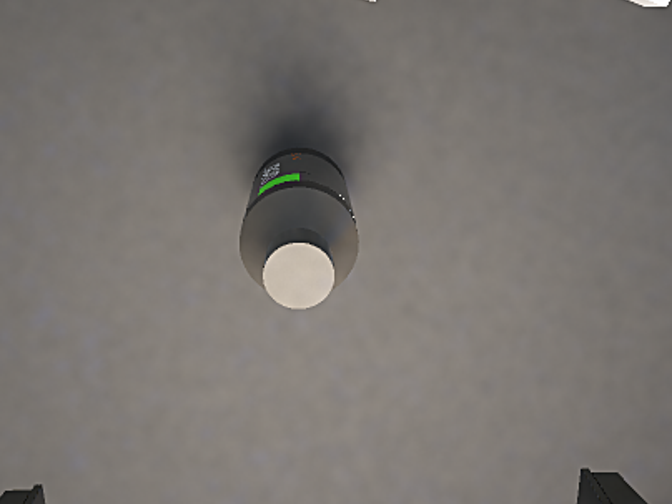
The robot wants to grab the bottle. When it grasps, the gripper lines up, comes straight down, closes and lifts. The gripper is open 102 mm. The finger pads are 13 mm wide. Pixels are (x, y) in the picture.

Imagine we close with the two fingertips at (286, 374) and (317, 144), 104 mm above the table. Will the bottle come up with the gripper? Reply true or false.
true
